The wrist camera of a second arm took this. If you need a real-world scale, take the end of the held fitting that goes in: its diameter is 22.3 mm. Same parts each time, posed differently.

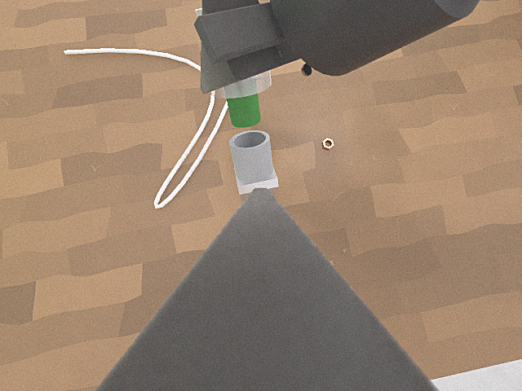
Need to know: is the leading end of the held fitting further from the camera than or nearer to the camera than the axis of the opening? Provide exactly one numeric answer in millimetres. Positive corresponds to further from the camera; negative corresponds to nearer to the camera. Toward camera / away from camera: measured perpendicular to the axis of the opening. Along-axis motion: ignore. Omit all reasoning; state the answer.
0
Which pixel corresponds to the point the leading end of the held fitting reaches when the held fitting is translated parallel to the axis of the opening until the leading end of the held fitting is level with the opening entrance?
[249, 139]
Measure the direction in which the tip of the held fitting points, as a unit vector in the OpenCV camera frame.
[0.12, 0.77, 0.63]

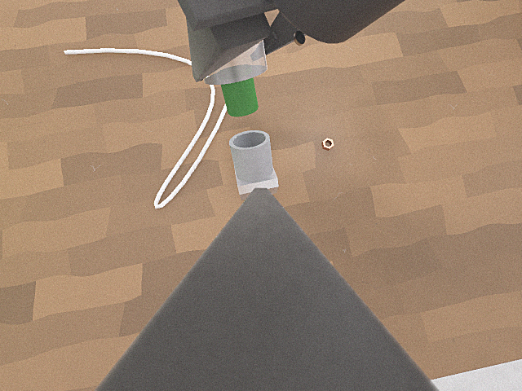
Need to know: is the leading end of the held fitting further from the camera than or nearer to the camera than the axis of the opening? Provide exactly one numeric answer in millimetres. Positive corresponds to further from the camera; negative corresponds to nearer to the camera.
-2
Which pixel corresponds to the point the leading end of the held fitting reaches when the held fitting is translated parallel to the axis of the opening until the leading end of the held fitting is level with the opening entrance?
[248, 140]
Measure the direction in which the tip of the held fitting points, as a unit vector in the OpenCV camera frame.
[0.17, 0.77, 0.61]

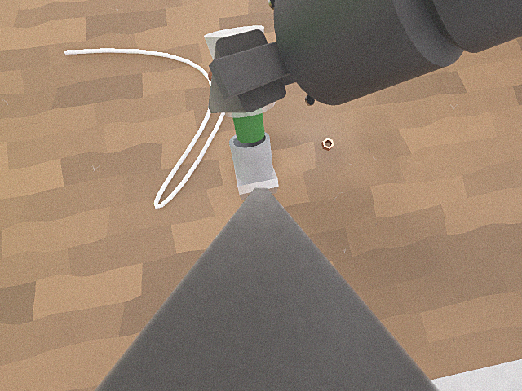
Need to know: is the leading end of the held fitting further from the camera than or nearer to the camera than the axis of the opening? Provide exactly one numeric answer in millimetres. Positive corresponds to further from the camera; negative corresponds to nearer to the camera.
1
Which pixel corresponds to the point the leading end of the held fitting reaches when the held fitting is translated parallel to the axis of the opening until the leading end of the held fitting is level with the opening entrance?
[251, 138]
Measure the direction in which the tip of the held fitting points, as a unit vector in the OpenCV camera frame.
[0.12, 0.77, 0.63]

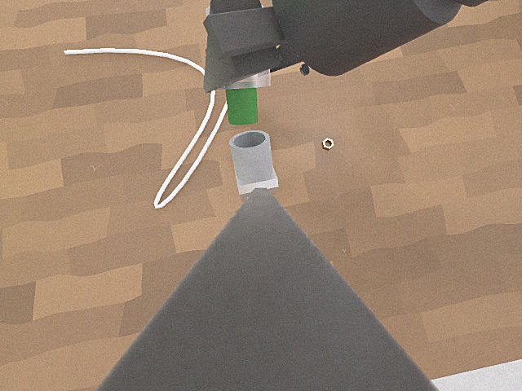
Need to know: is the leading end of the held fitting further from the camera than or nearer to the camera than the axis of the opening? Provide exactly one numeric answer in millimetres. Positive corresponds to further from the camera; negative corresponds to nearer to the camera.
2
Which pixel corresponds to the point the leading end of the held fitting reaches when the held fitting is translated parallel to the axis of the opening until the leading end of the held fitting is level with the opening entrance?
[246, 138]
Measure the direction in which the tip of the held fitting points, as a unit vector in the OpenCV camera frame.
[0.05, 0.90, 0.43]

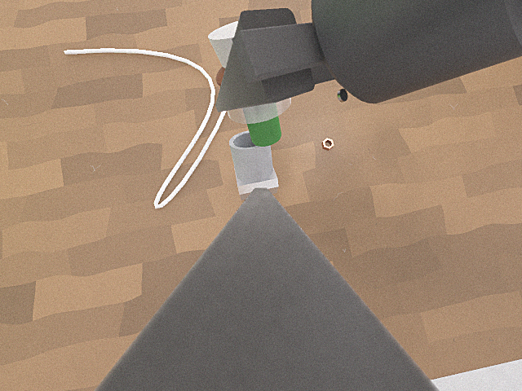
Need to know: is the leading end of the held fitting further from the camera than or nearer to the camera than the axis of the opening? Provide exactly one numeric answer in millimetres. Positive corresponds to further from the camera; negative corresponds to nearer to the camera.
-13
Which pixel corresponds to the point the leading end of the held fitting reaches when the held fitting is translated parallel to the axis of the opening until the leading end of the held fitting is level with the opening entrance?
[267, 144]
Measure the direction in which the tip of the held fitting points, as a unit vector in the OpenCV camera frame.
[0.21, 0.69, 0.69]

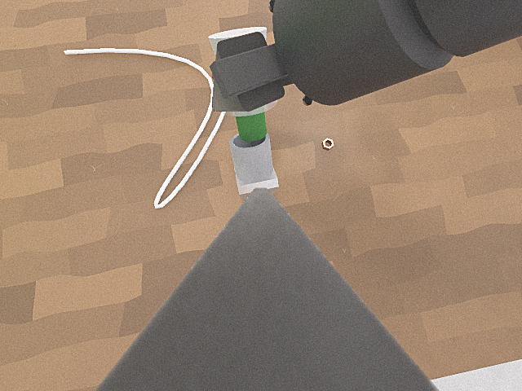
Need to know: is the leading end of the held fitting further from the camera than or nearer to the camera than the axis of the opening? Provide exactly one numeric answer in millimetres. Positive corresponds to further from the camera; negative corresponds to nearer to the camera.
6
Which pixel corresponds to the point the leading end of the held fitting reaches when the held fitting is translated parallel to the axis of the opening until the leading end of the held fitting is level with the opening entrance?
[253, 135]
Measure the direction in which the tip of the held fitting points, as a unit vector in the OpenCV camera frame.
[0.12, 0.77, 0.63]

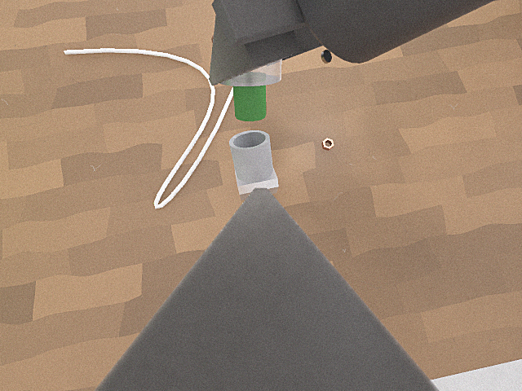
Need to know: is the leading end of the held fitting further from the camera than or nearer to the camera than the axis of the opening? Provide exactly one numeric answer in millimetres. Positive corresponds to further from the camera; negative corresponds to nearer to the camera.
-5
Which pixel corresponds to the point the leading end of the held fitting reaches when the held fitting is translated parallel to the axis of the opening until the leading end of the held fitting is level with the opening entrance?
[254, 141]
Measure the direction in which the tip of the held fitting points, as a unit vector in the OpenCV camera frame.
[0.02, 0.82, 0.57]

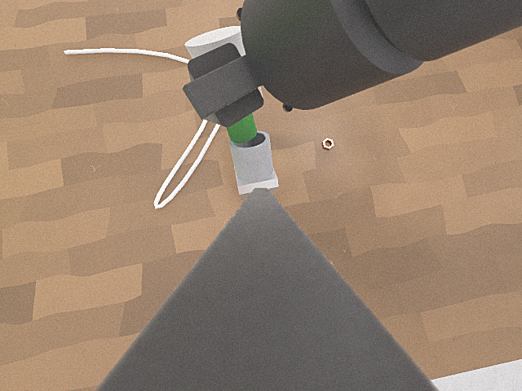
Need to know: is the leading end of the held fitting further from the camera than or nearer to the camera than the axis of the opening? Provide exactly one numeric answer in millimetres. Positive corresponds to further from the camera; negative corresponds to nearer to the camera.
5
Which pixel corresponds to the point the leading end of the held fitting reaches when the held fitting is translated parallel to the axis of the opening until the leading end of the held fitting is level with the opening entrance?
[243, 137]
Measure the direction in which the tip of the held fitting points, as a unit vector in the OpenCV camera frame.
[0.21, 0.71, 0.67]
